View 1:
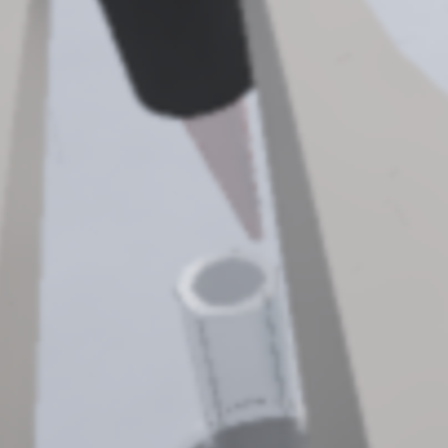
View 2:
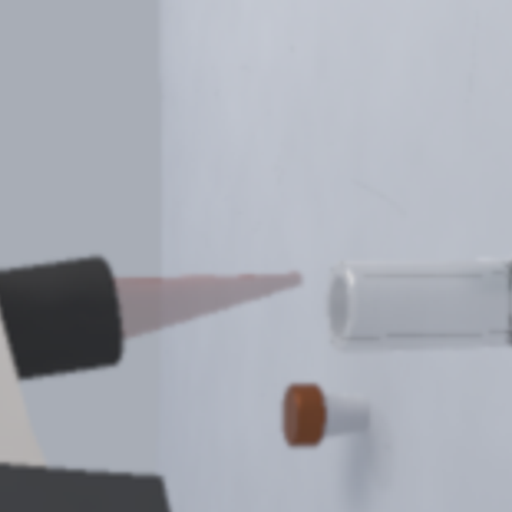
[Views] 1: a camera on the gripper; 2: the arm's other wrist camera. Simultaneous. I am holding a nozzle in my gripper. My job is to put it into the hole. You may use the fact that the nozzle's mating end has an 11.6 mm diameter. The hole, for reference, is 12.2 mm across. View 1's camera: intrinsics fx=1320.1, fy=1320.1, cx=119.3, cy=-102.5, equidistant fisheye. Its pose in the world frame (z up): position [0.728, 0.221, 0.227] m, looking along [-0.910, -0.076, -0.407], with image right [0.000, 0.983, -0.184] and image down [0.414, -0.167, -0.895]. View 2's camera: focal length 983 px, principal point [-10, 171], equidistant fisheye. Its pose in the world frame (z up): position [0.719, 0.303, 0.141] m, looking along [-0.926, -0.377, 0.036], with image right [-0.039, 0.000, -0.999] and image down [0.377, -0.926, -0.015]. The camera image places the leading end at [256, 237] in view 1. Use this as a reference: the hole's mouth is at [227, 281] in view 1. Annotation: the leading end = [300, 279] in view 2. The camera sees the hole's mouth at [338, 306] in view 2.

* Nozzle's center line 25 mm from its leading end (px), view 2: [172, 300]
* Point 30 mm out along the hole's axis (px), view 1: [200, 138]
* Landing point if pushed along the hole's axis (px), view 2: [343, 278]
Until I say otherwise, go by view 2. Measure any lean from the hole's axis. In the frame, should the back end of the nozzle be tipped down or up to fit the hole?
up
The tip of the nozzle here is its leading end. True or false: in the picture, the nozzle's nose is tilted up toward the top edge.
True
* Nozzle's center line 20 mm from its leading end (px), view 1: [227, 152]
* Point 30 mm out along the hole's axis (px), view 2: [185, 307]
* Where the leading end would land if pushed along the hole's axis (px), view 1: [263, 275]
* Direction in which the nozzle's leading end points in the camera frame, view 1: [0.29, 0.81, 0.51]
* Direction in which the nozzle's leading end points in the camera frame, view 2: [0.99, -0.14, 0.04]
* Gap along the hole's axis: 8.5 mm
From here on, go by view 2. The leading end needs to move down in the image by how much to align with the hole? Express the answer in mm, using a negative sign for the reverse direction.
+5.3
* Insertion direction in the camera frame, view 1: [0.18, 0.89, 0.41]
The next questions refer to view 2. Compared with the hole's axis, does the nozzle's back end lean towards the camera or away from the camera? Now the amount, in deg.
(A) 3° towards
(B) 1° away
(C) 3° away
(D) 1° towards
A
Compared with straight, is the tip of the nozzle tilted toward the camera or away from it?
The tip is tilted 3° away from the camera.
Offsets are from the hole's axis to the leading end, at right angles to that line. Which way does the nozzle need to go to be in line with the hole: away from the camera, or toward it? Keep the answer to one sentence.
It needs to go away from the camera.
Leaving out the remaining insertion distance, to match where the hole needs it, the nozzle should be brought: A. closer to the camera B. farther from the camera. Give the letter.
B
